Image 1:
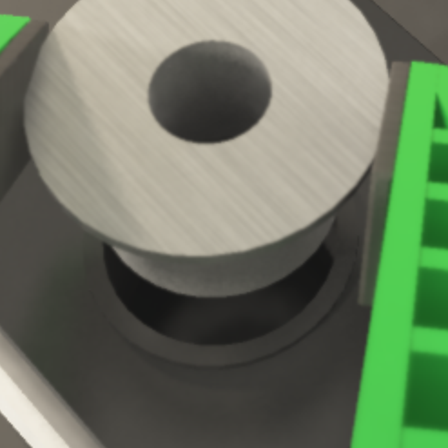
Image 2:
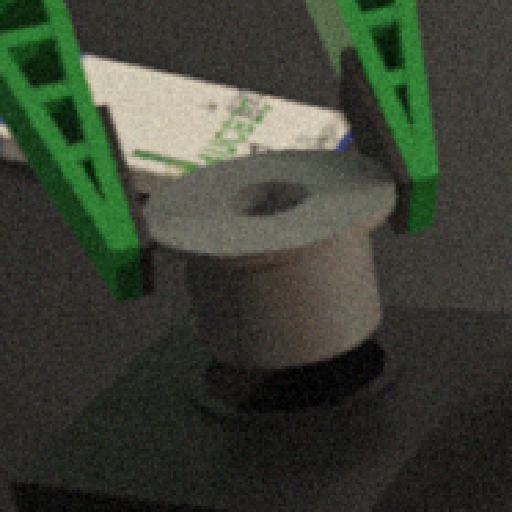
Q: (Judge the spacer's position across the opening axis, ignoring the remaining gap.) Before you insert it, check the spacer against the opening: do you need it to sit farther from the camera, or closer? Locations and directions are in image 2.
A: Farther

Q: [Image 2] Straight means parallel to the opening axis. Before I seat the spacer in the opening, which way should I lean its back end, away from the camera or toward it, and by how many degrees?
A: Away from the camera, by 2 degrees.

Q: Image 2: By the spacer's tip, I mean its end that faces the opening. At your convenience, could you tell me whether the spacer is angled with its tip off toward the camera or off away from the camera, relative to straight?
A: Away

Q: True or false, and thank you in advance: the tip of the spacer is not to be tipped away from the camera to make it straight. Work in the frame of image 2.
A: True
